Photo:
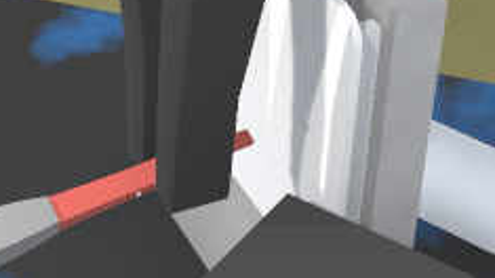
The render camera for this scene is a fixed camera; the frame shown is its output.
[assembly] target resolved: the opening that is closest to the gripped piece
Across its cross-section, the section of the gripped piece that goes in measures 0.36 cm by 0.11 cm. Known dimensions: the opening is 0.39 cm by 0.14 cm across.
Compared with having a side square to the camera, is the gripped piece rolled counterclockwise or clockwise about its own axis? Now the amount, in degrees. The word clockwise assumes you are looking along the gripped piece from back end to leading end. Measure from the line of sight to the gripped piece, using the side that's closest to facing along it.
Hard to tell from this view: somewhere between 4° clockwise and 48° counterclockwise. A closer look or another angle would help.

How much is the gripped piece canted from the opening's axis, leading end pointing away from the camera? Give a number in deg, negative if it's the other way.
-3

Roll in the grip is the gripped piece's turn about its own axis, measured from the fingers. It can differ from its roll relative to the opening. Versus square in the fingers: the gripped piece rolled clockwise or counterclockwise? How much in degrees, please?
Hard to tell from this view: probably between 57° clockwise and 4° clockwise. I'd look again from closer, or from another side.

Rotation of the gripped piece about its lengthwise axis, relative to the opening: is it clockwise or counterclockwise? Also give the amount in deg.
Unclear from this view: somewhere between 59° clockwise and 6° clockwise. A closer look or another angle would help.

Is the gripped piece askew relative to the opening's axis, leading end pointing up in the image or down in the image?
up

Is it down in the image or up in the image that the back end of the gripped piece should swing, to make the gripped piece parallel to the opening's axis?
up

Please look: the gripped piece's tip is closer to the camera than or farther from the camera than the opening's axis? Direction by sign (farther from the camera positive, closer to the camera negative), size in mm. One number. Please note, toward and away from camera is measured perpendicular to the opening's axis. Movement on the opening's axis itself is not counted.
2.5

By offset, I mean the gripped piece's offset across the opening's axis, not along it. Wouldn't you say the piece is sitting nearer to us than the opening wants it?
No

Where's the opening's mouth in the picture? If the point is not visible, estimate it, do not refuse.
x=306, y=126

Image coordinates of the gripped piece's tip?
x=250, y=136

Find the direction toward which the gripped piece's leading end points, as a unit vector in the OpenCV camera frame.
[0.89, -0.33, 0.31]

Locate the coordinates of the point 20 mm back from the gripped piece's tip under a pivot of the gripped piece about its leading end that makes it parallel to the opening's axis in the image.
x=155, y=161

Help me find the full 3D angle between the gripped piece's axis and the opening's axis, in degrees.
7
